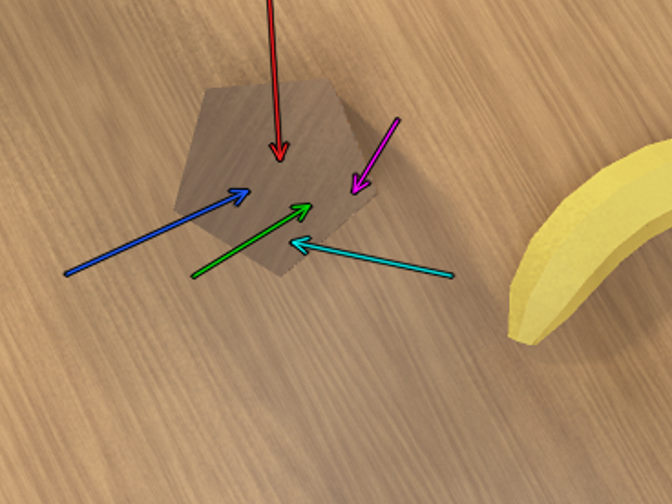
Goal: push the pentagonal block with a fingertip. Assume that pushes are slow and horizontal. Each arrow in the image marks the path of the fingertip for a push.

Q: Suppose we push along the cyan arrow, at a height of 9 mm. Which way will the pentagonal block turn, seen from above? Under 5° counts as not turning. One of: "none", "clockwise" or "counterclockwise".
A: clockwise
